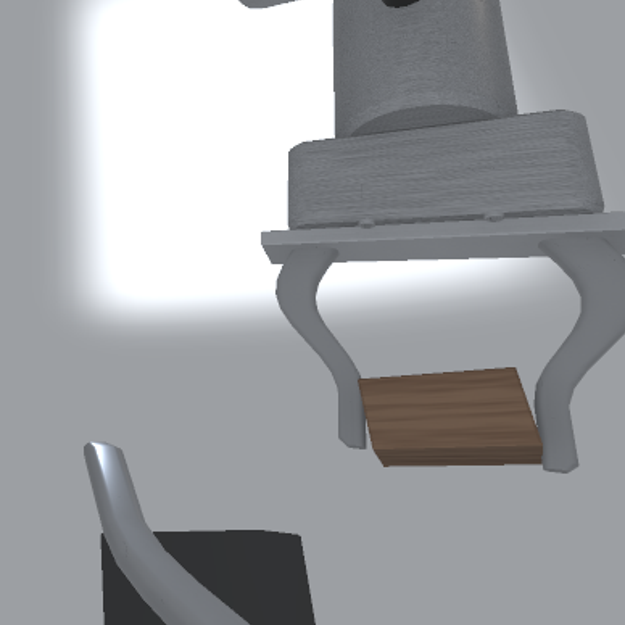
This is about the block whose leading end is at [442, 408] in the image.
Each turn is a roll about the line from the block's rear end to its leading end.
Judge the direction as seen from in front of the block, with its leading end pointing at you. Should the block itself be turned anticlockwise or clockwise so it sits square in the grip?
Clockwise
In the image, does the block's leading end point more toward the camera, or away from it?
Toward
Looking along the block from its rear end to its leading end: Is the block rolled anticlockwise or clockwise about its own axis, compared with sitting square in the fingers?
Clockwise
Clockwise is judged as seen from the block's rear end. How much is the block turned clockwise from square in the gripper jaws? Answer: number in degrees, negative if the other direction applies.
+9.1
